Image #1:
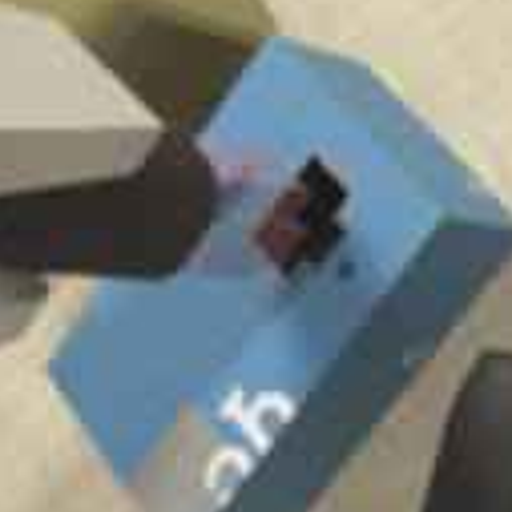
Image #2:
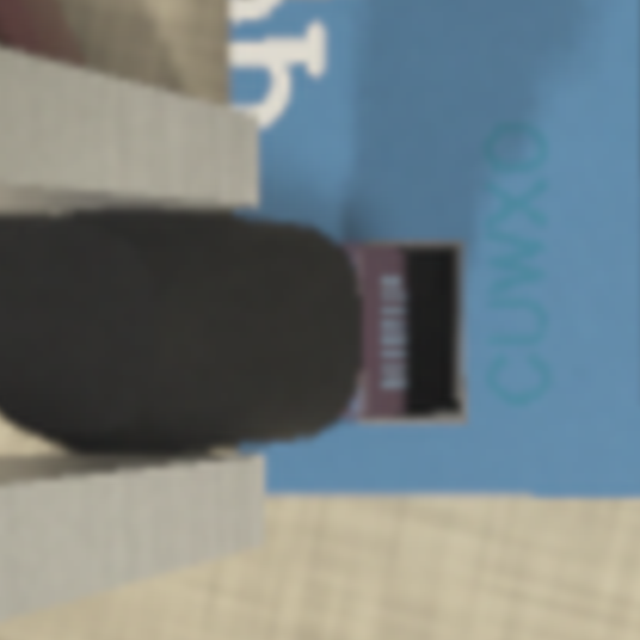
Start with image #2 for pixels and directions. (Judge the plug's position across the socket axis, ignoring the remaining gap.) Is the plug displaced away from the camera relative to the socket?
Yes
